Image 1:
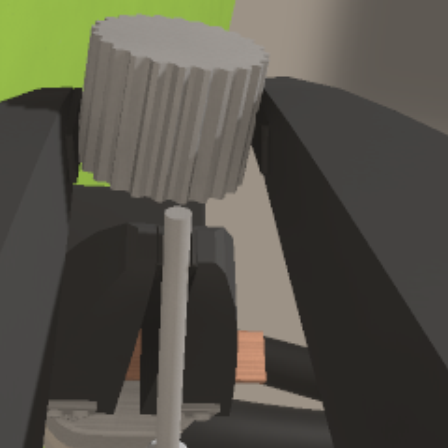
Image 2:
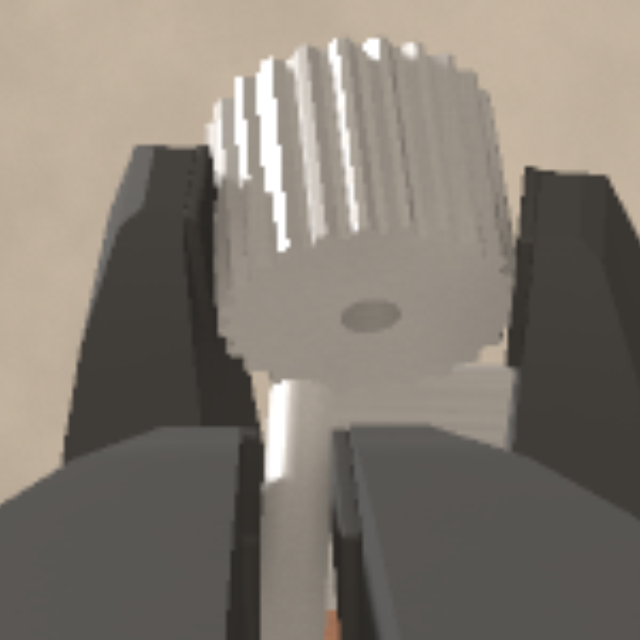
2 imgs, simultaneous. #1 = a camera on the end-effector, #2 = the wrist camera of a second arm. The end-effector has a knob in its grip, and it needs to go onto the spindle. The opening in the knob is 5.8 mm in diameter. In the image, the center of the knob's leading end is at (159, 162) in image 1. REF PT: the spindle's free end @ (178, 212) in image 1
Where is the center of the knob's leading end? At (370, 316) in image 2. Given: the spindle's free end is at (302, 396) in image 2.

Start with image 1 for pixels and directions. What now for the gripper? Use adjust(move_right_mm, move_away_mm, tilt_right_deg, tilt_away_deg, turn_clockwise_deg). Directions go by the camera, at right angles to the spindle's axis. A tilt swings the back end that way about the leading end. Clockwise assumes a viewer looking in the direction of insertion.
adjust(3.9, 17.6, -7, -1, 0)
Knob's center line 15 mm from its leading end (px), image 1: (173, 81)
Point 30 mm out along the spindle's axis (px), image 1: (185, 71)
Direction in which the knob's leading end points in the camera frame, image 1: [-0.16, 0.92, 0.35]
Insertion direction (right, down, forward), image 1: [-0.03, 0.93, 0.36]
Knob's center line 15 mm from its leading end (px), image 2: (355, 190)
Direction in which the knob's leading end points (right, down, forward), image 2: [0.06, 0.87, -0.49]
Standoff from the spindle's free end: 19.2 mm
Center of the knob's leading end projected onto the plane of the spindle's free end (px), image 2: (364, 494)
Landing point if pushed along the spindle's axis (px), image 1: (155, 258)
